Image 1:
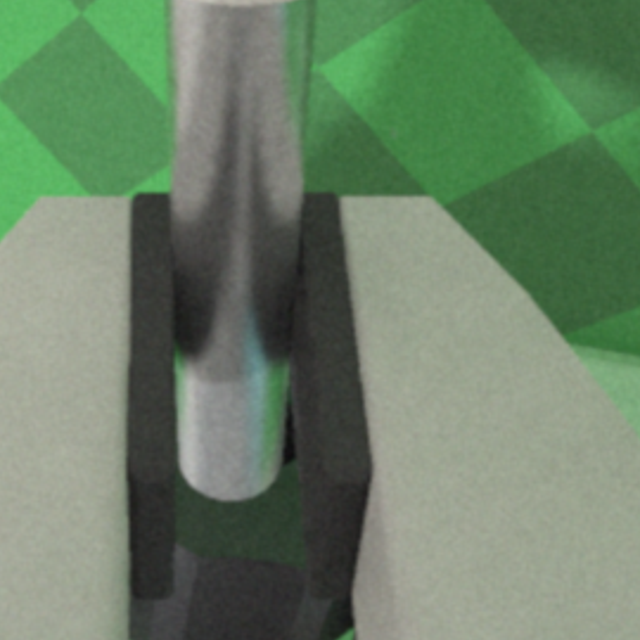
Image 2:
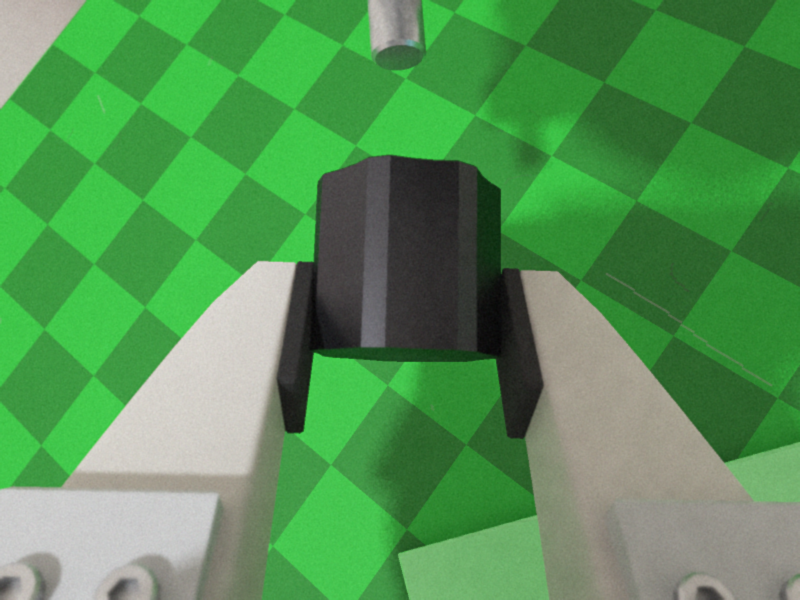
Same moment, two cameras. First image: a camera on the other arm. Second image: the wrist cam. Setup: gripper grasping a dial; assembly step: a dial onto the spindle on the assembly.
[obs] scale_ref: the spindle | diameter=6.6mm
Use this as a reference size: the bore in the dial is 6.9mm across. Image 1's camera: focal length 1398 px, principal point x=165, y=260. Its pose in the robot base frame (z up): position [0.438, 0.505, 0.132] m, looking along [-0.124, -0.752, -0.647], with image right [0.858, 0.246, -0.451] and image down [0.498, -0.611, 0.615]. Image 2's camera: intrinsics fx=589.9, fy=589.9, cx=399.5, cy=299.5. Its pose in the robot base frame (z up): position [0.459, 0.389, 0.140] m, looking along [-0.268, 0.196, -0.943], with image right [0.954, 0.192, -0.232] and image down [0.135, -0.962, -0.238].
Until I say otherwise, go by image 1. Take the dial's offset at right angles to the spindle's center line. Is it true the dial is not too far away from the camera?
No
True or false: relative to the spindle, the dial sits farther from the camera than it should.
True
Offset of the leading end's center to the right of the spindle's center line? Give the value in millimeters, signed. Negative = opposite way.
2.1
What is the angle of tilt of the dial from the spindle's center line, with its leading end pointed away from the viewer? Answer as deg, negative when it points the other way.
1
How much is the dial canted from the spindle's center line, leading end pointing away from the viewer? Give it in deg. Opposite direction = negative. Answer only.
1
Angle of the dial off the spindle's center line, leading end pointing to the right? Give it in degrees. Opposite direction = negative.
6
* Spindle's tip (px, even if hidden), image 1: x=230, y=458
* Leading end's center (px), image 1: x=261, y=430
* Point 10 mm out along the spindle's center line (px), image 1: x=228, y=531
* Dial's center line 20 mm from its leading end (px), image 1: x=231, y=555
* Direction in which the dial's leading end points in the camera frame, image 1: [0.08, -0.64, -0.77]
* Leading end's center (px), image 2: x=408, y=190
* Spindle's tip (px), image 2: x=399, y=58
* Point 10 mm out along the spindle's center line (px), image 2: x=404, y=138
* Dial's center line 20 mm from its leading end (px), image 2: x=404, y=338
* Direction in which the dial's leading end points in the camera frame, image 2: [0.03, -0.99, 0.17]
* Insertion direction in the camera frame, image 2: [-0.07, -0.99, 0.13]
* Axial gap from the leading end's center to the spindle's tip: 13.0 mm
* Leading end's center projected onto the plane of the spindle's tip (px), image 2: x=401, y=98
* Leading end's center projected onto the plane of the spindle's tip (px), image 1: x=267, y=330
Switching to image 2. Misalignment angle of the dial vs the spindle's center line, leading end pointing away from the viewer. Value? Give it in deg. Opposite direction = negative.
3
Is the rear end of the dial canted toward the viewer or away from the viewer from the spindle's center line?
Toward
